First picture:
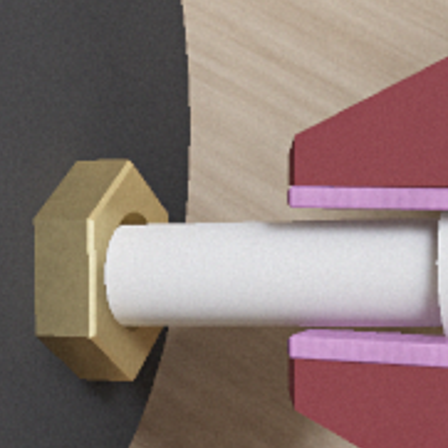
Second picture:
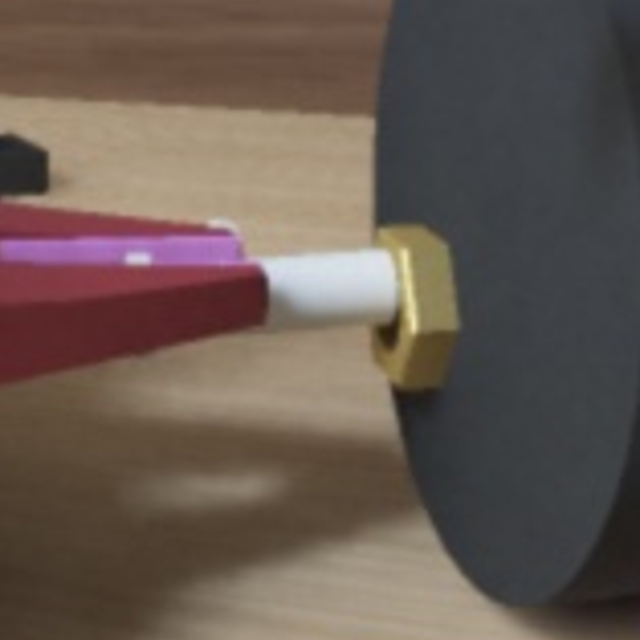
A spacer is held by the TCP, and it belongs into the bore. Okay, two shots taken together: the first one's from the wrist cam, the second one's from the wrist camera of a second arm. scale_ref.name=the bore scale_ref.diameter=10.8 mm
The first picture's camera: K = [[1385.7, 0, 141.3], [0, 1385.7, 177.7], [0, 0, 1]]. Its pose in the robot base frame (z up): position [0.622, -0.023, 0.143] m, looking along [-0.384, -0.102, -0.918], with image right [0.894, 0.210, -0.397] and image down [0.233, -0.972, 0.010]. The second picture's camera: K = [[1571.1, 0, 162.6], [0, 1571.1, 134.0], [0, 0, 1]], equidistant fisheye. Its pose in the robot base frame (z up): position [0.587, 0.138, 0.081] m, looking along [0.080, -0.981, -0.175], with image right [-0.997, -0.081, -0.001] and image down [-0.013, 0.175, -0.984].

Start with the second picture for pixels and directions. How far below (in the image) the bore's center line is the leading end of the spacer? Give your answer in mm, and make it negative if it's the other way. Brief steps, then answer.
Leading end at (385, 286), bore at (387, 308)
Gap along the axis ≈ 0.3 mm
Pushed straight in, it lands at (387, 286)
Its miss has a component of 21.5 px toward the top of the picture
Scale that way ≈ 8.3 px/mm
Offset = 21.5 / 8.3 = 2.6 mm
=> -2.6

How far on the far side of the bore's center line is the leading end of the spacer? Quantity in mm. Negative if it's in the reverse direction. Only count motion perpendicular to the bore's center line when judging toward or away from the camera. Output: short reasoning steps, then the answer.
The second picture: leading end at (385, 286), bore at (387, 308)
The first picture: leading end at (125, 275), bore at (134, 270)
Let g be the gap along the axis, d the offset away from the second picture's camera, and s the offset downward in the second picture
s ≈ -2.6 mm
In the second picture it looks 0.1 mm out along the axis: 0.96 g + 0.3 d = 0.1
In the first picture it looks 0.4 mm across the axis (down is positive): 0.93 d - 0.36 s = 0.4
Solving: g = 0.3 mm, d = -0.6 mm
=> -0.6
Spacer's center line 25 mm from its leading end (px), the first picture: (404, 272)
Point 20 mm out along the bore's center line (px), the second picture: (224, 317)
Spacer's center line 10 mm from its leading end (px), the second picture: (305, 293)
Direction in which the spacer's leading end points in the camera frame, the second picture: [0.98, -0.05, 0.18]
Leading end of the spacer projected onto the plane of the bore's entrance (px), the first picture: (122, 275)

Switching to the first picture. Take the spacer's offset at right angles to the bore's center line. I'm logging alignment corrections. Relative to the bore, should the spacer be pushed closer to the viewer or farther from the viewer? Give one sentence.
It should be pushed farther from the viewer.

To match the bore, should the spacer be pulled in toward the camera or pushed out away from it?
Pushed out
